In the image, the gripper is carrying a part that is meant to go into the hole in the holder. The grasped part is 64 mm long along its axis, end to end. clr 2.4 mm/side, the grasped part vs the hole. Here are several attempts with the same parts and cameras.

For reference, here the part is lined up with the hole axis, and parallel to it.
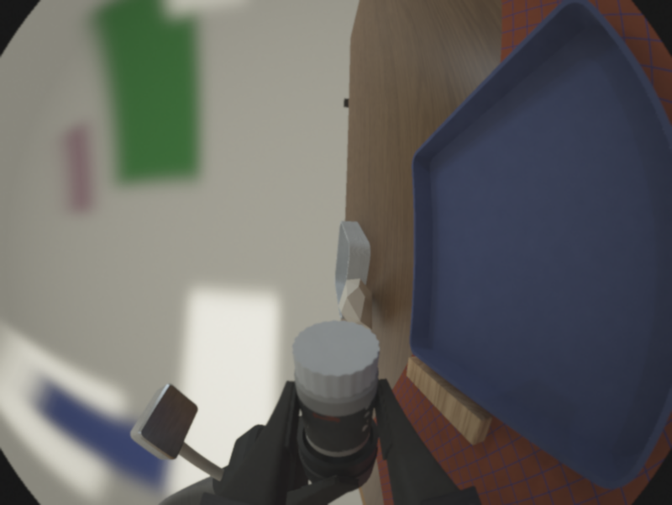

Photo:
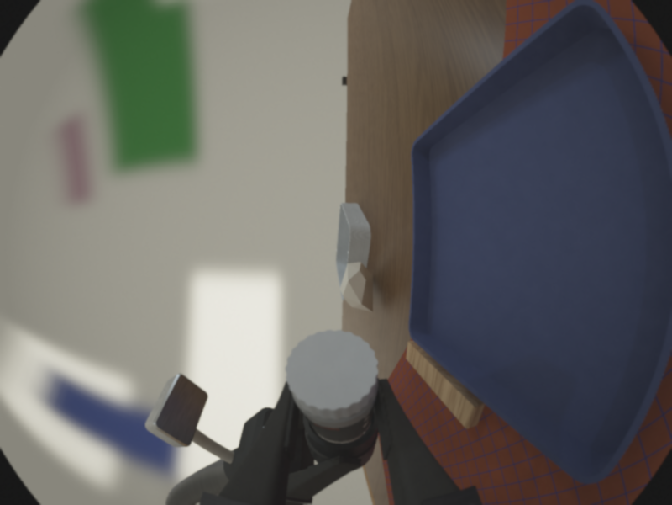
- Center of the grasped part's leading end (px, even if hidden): (341, 416)
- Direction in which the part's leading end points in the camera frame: [0.07, 0.81, 0.58]

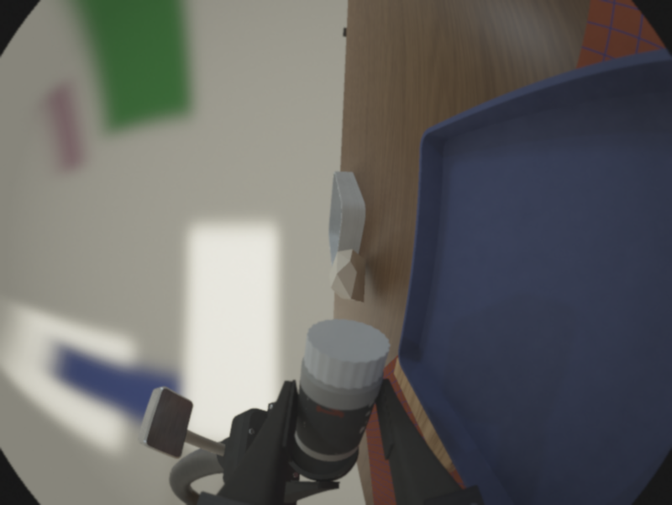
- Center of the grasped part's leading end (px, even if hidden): (327, 437)
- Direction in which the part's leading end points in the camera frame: [-0.14, 0.97, 0.18]

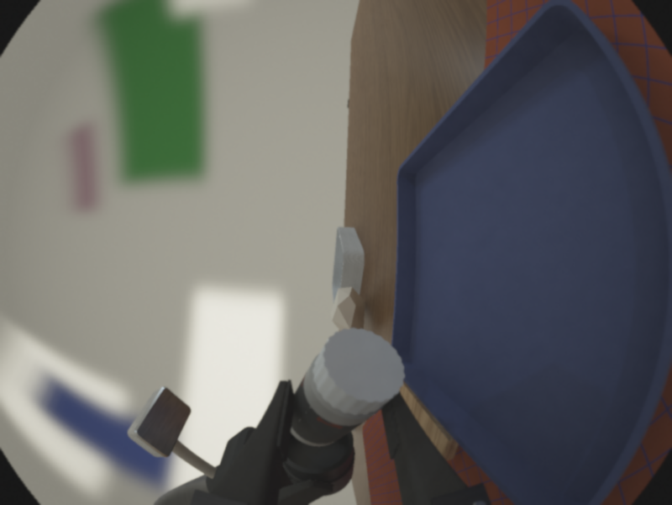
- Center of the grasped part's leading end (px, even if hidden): (315, 419)
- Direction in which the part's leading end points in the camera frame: [-0.34, 0.81, 0.48]

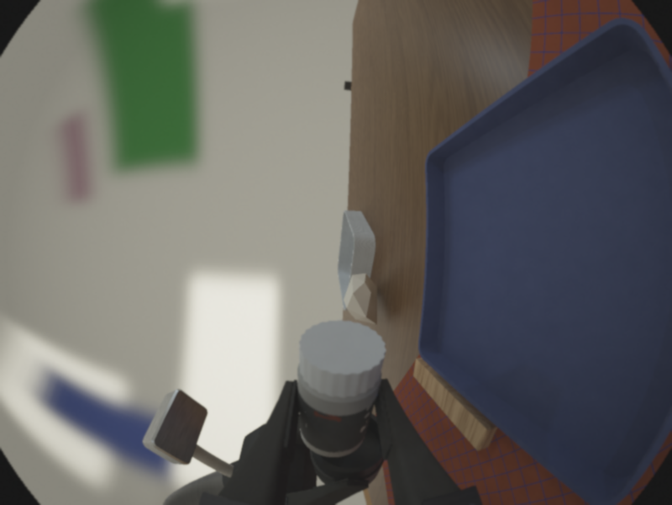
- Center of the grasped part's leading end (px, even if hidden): (332, 432)
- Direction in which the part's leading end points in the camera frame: [-0.07, 0.95, 0.30]
